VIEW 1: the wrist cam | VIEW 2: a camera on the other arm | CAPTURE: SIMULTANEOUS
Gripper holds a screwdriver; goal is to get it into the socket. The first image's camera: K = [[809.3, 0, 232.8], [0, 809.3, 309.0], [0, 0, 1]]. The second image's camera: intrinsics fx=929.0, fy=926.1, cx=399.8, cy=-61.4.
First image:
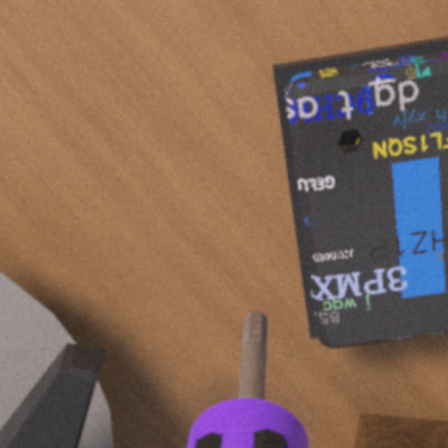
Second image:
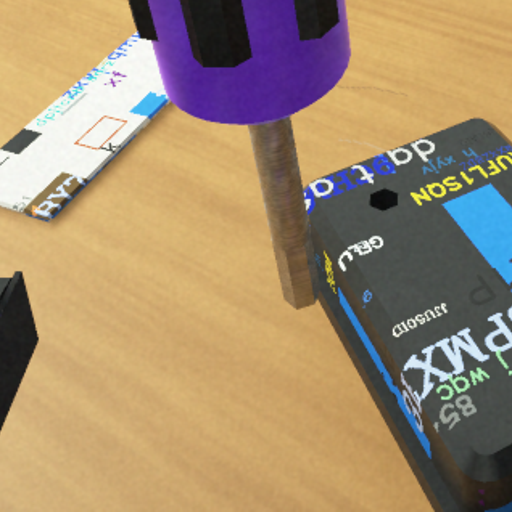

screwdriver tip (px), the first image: (256, 318)
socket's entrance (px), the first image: (350, 141)
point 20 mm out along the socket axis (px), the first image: (363, 175)
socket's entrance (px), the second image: (383, 199)
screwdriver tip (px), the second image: (302, 295)
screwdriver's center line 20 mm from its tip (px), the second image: (278, 168)
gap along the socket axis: 16.3 mm
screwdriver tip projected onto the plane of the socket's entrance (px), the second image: (318, 391)
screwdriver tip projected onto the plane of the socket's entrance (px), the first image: (256, 280)
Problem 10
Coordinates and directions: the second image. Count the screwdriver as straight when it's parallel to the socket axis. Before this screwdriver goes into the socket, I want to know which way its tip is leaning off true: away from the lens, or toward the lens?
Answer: Away from the lens
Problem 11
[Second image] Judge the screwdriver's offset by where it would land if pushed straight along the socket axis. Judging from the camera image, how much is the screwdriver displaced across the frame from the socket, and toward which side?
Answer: 11.8 mm toward the left
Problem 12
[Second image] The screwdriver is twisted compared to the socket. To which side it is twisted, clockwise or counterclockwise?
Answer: Clockwise
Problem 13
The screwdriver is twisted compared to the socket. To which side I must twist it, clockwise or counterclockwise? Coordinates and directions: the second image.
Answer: Counterclockwise
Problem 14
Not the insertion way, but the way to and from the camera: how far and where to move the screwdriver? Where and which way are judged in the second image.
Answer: 30.5 mm farther from the camera
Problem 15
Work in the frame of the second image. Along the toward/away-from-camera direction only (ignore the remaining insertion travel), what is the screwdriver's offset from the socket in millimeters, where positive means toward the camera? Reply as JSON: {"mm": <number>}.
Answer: {"mm": 30.5}
